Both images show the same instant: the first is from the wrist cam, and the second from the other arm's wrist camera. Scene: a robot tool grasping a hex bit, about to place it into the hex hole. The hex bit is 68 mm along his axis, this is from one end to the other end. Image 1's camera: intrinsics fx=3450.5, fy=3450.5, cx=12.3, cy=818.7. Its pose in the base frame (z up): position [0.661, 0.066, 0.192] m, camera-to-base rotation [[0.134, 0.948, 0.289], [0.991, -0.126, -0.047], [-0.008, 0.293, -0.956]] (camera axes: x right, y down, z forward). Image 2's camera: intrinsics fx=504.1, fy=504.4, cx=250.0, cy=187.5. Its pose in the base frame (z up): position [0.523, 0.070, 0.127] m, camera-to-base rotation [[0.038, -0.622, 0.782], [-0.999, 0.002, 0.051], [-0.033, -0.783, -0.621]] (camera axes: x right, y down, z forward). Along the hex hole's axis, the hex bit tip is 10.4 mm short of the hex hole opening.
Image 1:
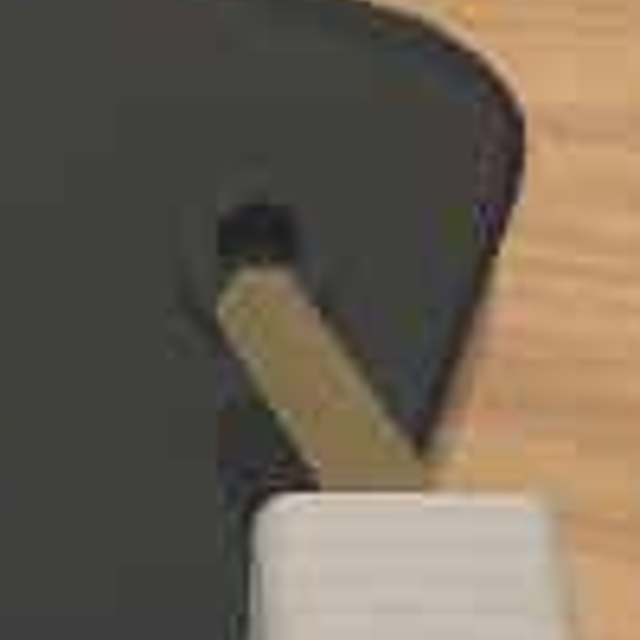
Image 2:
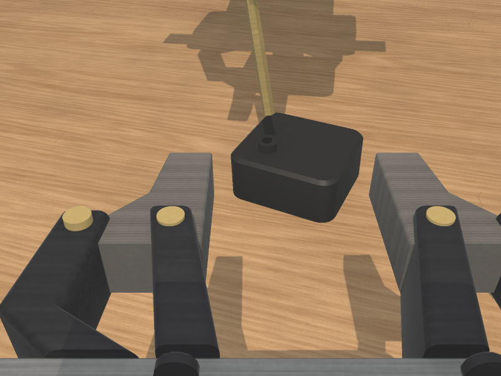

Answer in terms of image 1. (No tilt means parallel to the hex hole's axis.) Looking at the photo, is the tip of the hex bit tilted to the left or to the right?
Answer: To the left.
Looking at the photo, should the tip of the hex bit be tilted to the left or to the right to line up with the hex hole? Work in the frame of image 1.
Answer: To the right.
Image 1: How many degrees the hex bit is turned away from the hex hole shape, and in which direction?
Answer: 17° counterclockwise
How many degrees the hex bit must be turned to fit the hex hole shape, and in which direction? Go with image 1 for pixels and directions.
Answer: 17° clockwise
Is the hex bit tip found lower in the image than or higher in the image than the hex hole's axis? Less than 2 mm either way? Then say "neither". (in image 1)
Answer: neither
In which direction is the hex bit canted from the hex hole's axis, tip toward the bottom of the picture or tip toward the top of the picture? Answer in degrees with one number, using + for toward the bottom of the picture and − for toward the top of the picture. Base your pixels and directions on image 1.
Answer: -11
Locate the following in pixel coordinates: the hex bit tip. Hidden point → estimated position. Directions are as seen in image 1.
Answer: [258, 306]
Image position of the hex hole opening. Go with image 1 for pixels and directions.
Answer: [258, 244]
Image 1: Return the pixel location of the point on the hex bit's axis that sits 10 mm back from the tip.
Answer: [310, 385]
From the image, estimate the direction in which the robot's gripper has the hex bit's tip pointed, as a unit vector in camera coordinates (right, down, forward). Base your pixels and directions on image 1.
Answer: [-0.16, -0.47, 0.87]
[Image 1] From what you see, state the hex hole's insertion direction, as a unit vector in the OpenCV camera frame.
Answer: [0.01, -0.29, 0.96]
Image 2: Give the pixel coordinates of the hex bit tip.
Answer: [269, 114]
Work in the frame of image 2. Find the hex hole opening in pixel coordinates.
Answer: [267, 140]
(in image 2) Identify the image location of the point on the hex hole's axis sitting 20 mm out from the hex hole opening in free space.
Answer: [266, 92]
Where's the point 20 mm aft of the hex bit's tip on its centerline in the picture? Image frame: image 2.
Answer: [260, 60]
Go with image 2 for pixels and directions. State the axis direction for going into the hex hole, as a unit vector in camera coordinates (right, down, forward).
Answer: [0.03, 0.78, 0.62]
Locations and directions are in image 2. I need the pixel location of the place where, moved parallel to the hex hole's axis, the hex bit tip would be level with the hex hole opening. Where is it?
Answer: [269, 138]
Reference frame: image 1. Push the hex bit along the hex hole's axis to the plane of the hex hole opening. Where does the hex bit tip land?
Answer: [246, 274]
